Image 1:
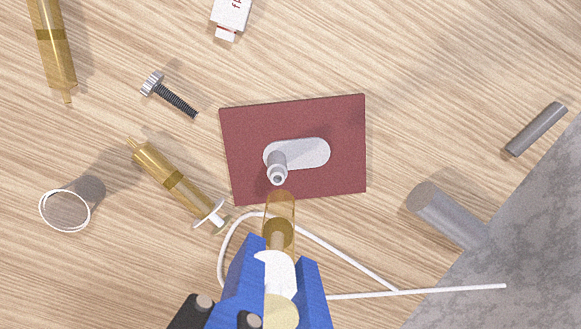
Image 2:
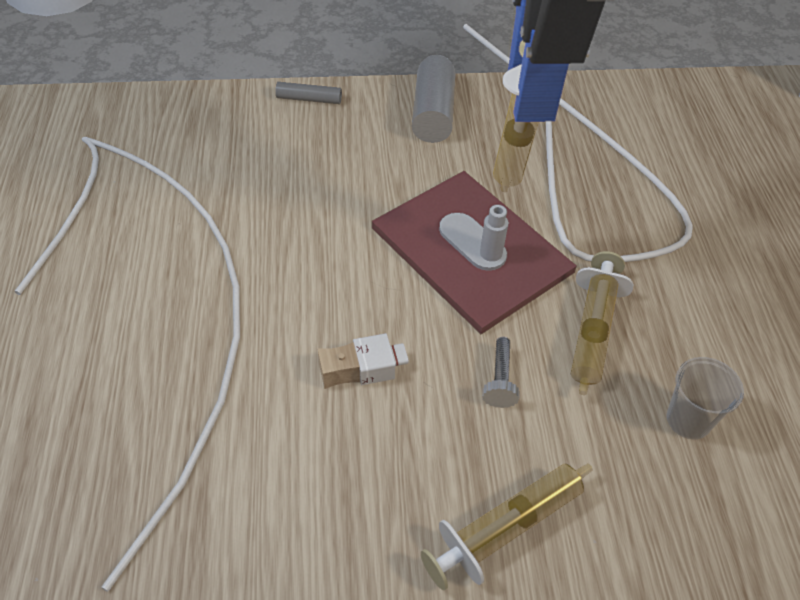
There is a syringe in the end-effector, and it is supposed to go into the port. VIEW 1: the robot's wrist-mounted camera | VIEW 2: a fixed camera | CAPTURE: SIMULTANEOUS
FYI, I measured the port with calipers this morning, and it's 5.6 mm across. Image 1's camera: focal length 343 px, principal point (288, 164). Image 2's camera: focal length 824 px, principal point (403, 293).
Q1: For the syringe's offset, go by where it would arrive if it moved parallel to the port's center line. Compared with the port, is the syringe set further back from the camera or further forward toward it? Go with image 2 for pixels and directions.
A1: Further back
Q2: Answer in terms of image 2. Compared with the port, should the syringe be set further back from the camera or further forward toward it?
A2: Further forward
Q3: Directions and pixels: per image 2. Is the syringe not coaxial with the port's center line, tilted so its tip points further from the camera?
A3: yes
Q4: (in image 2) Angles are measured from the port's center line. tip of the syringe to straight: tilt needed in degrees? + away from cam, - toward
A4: -2.1°
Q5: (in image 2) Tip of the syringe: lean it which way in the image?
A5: Right
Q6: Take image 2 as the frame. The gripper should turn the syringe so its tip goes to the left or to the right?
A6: So the tip goes to the right.
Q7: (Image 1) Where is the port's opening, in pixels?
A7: (277, 179)
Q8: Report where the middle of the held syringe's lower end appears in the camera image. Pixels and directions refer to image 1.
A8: (281, 193)
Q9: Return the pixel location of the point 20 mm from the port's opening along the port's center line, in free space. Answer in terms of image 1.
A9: (278, 193)
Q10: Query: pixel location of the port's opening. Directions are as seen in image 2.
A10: (498, 210)
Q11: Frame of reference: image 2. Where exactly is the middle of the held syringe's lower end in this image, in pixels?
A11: (504, 189)
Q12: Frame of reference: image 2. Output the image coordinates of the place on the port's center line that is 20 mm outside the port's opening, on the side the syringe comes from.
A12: (502, 184)
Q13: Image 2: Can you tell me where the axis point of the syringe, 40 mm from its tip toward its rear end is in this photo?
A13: (518, 136)
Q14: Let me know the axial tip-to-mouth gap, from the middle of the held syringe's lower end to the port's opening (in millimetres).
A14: 12.8 mm
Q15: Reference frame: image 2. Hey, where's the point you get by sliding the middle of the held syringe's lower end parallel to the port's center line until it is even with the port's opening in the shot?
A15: (501, 206)
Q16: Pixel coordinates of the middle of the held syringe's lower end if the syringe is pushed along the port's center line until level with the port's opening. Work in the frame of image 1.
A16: (280, 184)
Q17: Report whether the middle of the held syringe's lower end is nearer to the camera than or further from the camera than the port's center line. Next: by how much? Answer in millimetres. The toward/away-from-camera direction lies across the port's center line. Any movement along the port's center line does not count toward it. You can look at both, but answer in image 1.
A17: further, 3.6 mm
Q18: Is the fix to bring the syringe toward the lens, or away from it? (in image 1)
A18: Toward the lens, 3.6 mm.
